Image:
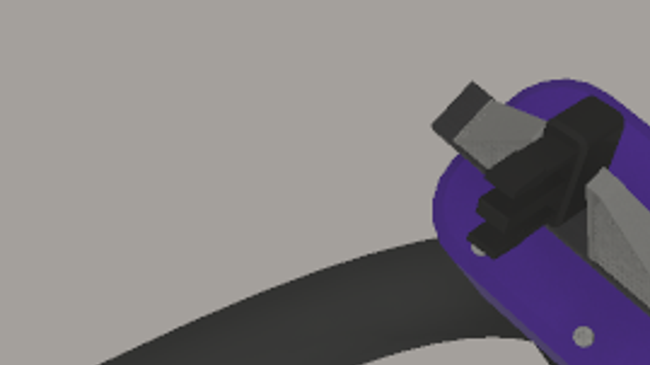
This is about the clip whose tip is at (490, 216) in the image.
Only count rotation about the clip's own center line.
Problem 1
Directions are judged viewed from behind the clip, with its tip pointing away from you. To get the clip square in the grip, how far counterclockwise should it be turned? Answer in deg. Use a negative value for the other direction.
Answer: +7
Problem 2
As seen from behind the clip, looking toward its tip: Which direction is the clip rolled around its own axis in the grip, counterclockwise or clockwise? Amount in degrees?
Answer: clockwise, 7 degrees
